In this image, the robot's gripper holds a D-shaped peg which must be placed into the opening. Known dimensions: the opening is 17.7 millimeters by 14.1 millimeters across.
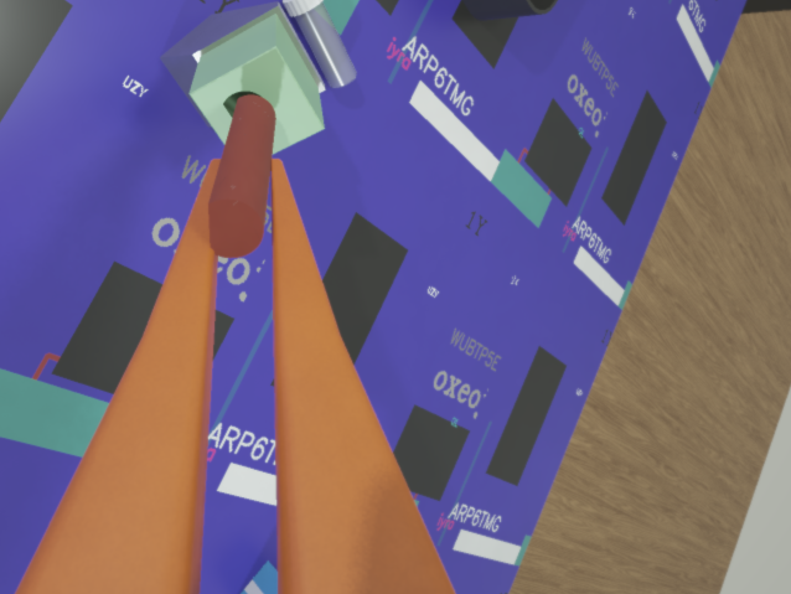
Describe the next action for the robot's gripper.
Tilt the D-shaped peg's tail end 2.9° right and 4.3° to the far side, pivoting on its leading end. Twist it 30.3° counterclockwise, as seen from its tail end. Move the D-shaped peg 2.4 mm left and 2.2 mm to the far side. Then guide it straight in.
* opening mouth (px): [245, 113]
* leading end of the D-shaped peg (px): [251, 118]
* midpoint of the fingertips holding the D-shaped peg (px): [246, 164]
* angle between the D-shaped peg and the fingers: 17.9°
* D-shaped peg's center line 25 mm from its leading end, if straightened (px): [249, 154]
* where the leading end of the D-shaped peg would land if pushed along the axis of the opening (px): [252, 108]
